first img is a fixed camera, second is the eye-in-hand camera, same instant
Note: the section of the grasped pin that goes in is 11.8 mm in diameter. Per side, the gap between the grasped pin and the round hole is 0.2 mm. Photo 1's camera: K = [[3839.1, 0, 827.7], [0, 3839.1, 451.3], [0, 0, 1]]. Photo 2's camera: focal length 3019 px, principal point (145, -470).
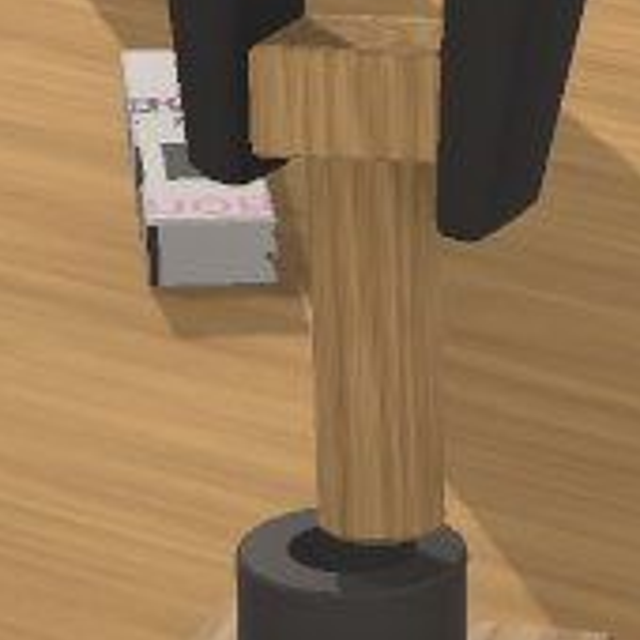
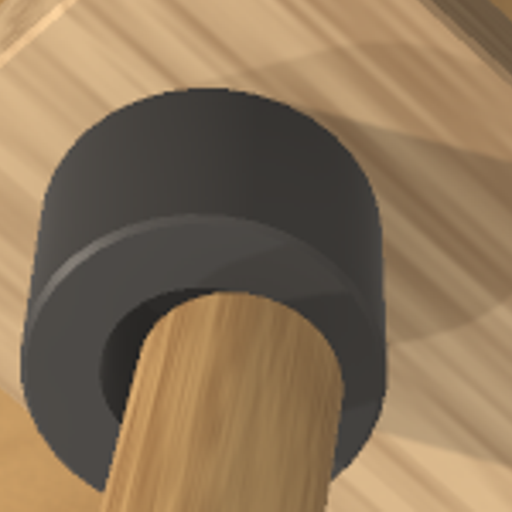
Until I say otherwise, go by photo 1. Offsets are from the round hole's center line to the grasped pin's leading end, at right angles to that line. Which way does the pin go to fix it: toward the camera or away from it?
Away from the camera, 1.0 mm.
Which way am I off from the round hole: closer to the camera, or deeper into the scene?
Closer to the camera.
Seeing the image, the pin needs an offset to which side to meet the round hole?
The left
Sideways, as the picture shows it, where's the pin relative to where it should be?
Too far right
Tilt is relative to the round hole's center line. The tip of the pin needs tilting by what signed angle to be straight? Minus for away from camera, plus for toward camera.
-6°
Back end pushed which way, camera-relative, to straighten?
Toward the camera.
